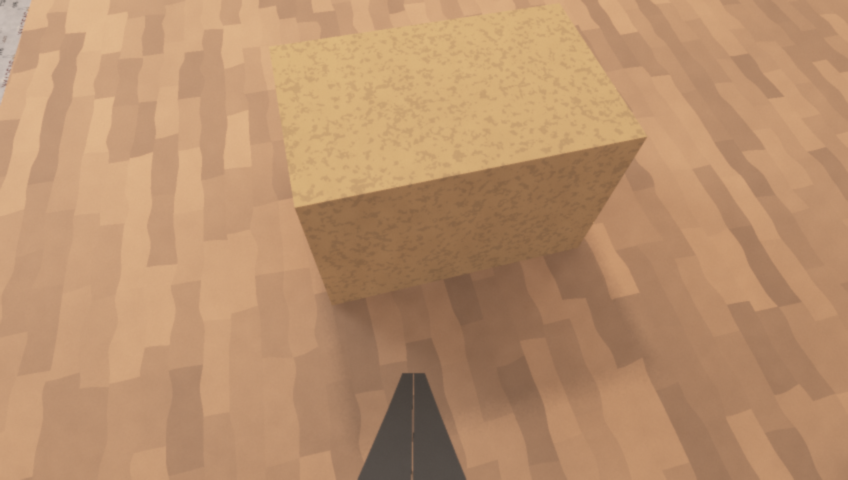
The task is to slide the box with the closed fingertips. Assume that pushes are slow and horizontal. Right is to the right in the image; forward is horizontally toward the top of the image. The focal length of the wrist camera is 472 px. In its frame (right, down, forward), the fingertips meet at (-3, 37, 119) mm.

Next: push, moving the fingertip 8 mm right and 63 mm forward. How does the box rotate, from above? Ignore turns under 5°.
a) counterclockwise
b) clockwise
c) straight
c

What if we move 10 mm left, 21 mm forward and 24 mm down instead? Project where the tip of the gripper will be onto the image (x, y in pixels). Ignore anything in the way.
(381, 337)

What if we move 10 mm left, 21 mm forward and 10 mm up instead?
(375, 290)
